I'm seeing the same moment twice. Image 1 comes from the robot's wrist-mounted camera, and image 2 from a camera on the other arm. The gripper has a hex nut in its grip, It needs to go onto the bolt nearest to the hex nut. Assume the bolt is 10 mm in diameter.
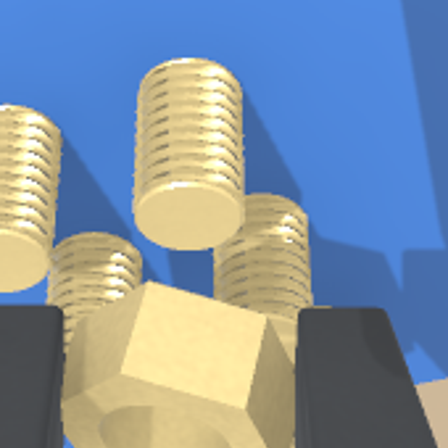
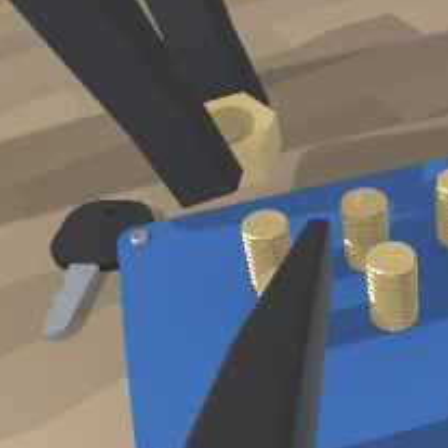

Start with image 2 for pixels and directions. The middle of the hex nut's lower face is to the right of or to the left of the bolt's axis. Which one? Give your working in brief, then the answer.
Leading end at (235, 157), bolt at (264, 223)
Gap along the axis ≈ 15.8 mm
Pushed straight on, it lands at (247, 222)
Its miss has a component of 15.7 px to the left
Scale that way ≈ 4.92 px/mm
Offset = 15.7 / 4.92 = 3.2 mm
So: left

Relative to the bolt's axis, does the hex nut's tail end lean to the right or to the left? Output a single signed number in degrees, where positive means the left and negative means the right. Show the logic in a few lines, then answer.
Leading end at (235, 157)
10 mm back along its center line: (225, 119)
If it were straight, that would be at (227, 112)
The difference has a component of 3.2 px to the left
At about 5.42 px/mm, that's 3.2 / 5.42 = 0.6 mm
Its tail end leans asin(0.6 / 10) = 3° that way, so its leading end points to the right
So: 3

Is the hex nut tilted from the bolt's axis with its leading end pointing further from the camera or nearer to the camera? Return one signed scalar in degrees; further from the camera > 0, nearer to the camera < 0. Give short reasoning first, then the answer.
Leading end at (235, 157)
10 mm back along its center line: (225, 119)
If it were straight, that would be at (227, 112)
The difference has a component of 5.7 px nearer to the camera
At about 2.7 px/mm, that's 5.7 / 2.7 = 2.1 mm
Its tail end leans asin(2.1 / 10) = 12° that way, so its leading end points further from the camera
So: 12

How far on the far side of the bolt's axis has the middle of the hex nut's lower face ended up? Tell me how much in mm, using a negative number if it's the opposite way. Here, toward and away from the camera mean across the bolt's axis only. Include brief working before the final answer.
Image 2: leading end at (235, 157), bolt at (264, 223)
Image 1: leading end at (191, 350), bolt at (188, 219)
Let g be the gap along the axis, d the offset away from image 2's camera, and s the offset to the right in image 2
s ≈ -3.2 mm
In image 2 it looks 13.3 mm out along the axis: 0.79 g + 0.61 d + 0.01 s = 13.3
In image 1 it looks 0.3 mm across the axis (right is positive): 0.95 d + 0.3 s = 0.3
Solving: g = 15.9 mm, d = 1.3 mm
So: 1.3

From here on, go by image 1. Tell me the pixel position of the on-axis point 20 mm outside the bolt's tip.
(187, 419)

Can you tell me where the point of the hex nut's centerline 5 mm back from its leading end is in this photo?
(176, 404)

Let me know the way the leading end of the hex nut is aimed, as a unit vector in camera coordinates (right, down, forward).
[0.21, -0.72, 0.66]

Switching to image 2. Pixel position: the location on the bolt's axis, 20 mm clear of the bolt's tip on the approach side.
(249, 139)

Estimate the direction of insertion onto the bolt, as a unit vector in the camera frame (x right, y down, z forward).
[0.03, 0.78, 0.63]

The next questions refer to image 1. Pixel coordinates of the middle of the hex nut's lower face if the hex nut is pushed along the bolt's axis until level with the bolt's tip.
(192, 194)
